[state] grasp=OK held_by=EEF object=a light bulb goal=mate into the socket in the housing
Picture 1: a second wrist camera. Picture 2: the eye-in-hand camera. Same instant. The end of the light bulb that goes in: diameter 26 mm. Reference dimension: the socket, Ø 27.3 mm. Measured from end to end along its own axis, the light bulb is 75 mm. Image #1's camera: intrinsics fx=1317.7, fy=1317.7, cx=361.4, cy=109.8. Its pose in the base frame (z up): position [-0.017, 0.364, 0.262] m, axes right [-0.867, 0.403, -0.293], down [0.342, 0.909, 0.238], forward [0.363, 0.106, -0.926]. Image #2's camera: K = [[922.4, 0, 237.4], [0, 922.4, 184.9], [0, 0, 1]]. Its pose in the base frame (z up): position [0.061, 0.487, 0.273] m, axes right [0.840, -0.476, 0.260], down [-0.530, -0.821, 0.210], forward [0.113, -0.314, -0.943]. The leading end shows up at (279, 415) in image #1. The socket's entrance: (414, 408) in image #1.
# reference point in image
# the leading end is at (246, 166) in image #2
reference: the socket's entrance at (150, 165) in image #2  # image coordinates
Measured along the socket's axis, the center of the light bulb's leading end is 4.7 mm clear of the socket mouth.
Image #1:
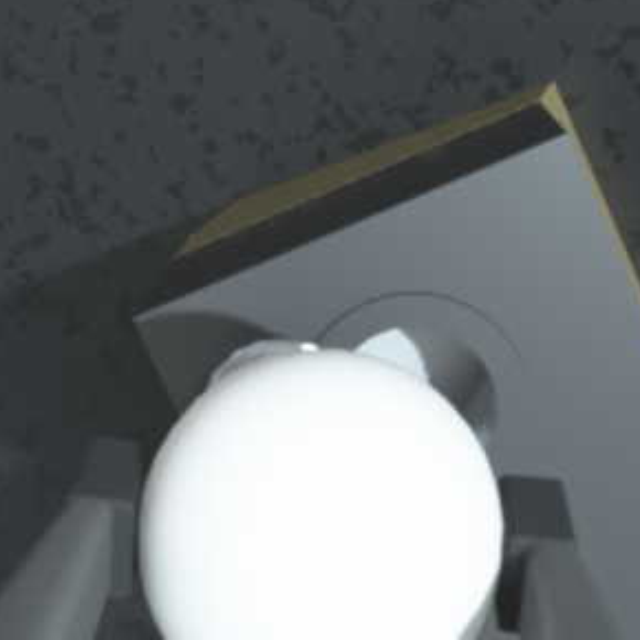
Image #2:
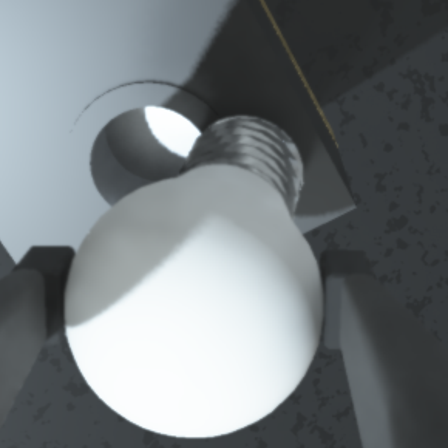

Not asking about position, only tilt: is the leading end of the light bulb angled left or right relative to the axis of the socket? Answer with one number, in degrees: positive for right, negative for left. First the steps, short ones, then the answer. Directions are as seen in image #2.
Leading end at (246, 166)
50 mm back along its center line: (199, 292)
If it were straight, that would be at (249, 266)
The difference has a component of 45.8 px left
At about 5.84 px/mm, that's 45.8 / 5.84 = 7.8 mm
Its back end leans asin(7.8 / 50) = 9° that way, so its leading end points right
Answer: 9

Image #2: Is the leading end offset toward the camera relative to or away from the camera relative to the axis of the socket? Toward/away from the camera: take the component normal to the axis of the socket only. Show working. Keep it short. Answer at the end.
Image #2: leading end at (246, 166), socket at (150, 165)
Image #1: leading end at (279, 415), socket at (414, 408)
Let g be the gap along the axis, d the offset away from image #2's camera, and s the offset to the right in image #2
s ≈ 21.3 mm
In image #2 it looks -5.1 mm out along the axis: 0.35 g + 0.93 d - 0.14 s = -5.1
In image #1 it looks 0.4 mm out along the axis: 0.34 g - 0.91 d - 0.23 s = 0.4
Solving: g = 4.7 mm, d = -4.1 mm
Answer: Toward

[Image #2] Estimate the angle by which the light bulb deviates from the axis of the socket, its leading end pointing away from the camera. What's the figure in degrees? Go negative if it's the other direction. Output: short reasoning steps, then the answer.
Leading end at (246, 166)
50 mm back along its center line: (199, 292)
If it were straight, that would be at (249, 266)
The difference has a component of 34.0 px away from the camera
At about 5.25 px/mm, that's 34.0 / 5.25 = 6.5 mm
Its back end leans asin(6.5 / 50) = 7° that way, so its leading end points toward the camera
Answer: -7

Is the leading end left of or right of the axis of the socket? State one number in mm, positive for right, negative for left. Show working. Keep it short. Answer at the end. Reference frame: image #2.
Leading end at (246, 166), socket at (150, 165)
Gap along the axis ≈ 4.7 mm
Pushed straight in, it lands at (246, 159)
Its miss has a component of 94.7 px right
Scale that way ≈ 4.44 px/mm
Offset = 94.7 / 4.44 = 21.3 mm
Answer: 21.3
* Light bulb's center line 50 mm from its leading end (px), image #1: (317, 520)
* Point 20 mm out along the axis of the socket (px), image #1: (415, 455)
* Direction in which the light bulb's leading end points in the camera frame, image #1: [-0.16, -0.03, 0.99]
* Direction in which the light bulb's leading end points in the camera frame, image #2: [0.17, -0.45, 0.88]
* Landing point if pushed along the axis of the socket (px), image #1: (281, 404)
